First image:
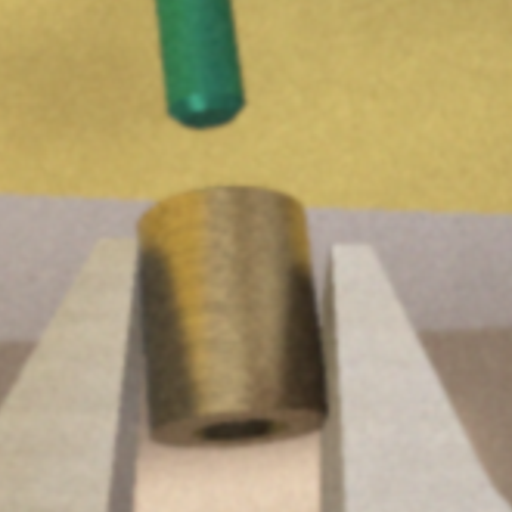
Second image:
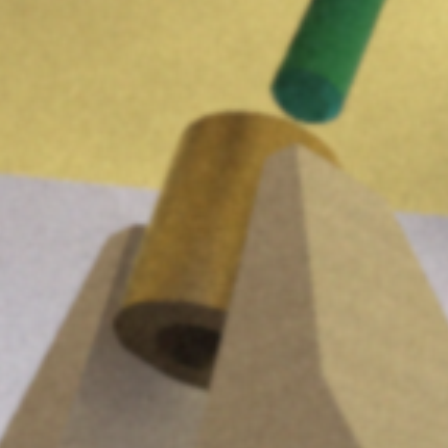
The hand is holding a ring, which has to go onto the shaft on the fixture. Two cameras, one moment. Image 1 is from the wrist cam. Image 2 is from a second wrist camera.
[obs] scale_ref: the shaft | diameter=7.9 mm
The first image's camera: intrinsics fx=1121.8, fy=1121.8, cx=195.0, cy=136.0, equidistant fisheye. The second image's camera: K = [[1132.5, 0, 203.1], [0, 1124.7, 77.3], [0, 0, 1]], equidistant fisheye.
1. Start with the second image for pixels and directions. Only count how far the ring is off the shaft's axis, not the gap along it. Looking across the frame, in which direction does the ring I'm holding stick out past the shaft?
To the left.

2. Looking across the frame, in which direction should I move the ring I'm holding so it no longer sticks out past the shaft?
To the right.

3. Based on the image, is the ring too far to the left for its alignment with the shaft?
Yes

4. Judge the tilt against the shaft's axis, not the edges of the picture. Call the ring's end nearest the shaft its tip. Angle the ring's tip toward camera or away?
away

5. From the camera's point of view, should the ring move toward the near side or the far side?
Toward the far side.

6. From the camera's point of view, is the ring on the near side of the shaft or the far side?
The near side.

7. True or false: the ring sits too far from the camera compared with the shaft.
False

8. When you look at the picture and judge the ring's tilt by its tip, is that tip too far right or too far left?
The tip is too far left.

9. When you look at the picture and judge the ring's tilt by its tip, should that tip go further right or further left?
The tip should go further right.
